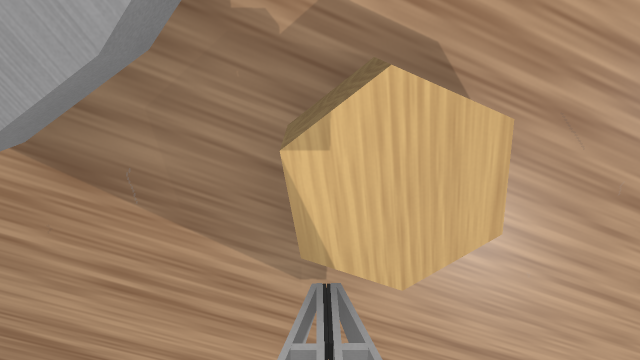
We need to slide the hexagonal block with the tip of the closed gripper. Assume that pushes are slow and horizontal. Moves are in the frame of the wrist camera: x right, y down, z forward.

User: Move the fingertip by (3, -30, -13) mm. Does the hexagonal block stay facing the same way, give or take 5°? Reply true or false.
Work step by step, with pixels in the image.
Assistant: The push goes from (326, 294) to (338, 209).
In the image, it goes mostly up.
The center of mass is at (388, 176). Projected to the push's height, it's at (386, 172).
The push's line passes left of the center of mass.
Pushing up, left of the center of mass, turns it clockwise.
Answer: false

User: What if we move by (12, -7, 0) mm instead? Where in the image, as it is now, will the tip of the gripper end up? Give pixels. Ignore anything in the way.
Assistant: (363, 273)
